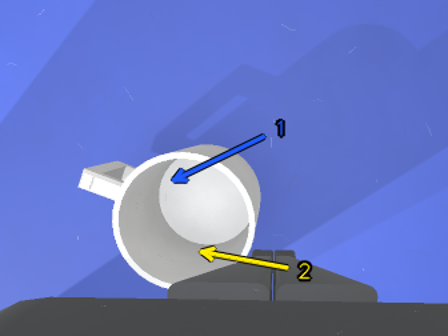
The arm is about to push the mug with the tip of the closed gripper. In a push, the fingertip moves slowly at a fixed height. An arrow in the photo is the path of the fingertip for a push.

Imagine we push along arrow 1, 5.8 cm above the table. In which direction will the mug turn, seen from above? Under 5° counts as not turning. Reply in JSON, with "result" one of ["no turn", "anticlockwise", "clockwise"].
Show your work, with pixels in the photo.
The push goes from [263, 136] to [174, 179].
In the photo, it goes mostly left.
The center of mass is at [191, 203]. Projected to the push's height, it's at [184, 209].
The push's line passes above the center of mass.
Pushing left, above the center of mass, turns it counterclockwise.
Answer: {"result": "anticlockwise"}
